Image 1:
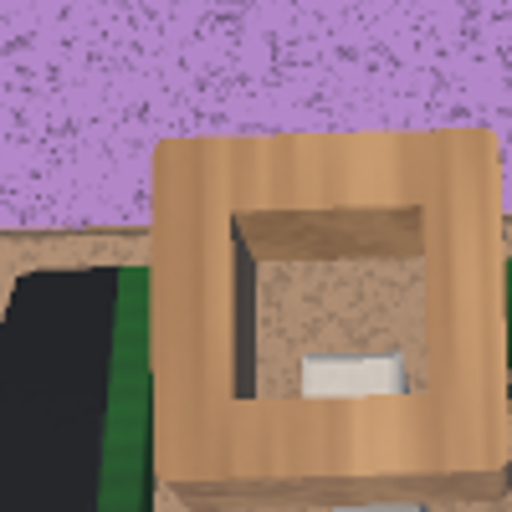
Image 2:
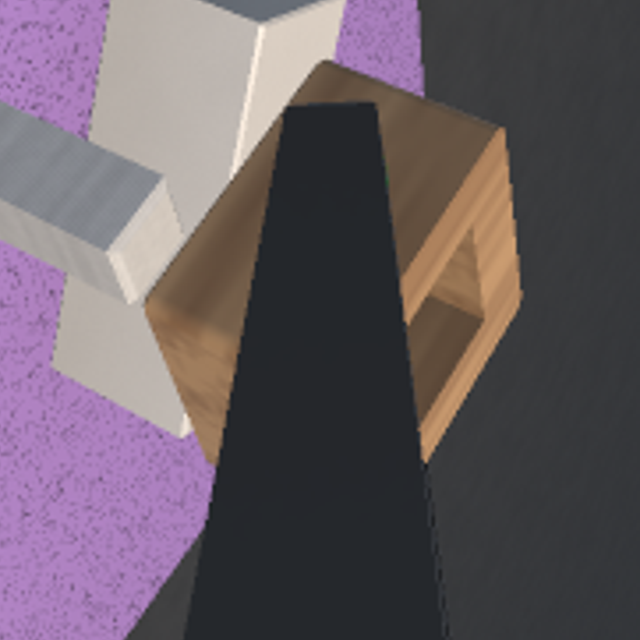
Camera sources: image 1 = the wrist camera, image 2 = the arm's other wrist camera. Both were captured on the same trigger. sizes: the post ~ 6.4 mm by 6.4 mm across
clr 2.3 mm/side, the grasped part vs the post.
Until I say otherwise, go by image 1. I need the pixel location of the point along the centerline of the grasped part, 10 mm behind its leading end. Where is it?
[331, 310]
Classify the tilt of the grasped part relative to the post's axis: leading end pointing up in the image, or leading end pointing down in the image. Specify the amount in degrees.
0°
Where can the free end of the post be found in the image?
[351, 399]
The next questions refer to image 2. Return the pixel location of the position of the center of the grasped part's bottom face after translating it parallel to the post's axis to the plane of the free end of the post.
[171, 220]
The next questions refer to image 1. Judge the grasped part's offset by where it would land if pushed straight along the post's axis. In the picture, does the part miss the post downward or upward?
It misses upward in the picture.
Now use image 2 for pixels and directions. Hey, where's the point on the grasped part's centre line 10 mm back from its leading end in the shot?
[402, 328]
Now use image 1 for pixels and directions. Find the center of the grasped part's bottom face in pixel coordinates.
[344, 345]
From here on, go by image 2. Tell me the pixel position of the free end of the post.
[153, 244]
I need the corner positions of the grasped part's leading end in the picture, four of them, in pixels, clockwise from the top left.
[322, 50], [362, 231], [205, 465], [137, 303]
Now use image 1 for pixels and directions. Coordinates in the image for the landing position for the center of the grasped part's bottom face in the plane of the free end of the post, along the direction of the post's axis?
[351, 368]
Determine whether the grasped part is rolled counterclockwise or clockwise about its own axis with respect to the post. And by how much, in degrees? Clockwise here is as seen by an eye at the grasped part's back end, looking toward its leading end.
0°
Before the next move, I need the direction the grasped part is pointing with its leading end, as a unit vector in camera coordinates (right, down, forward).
[-0.01, 0.22, 0.98]
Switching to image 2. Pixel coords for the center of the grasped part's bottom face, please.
[262, 263]
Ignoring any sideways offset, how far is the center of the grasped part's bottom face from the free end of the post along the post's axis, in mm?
7 mm
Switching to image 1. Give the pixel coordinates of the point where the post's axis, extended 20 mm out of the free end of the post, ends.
[329, 335]
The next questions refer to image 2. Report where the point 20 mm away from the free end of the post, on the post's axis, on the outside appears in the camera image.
[428, 377]
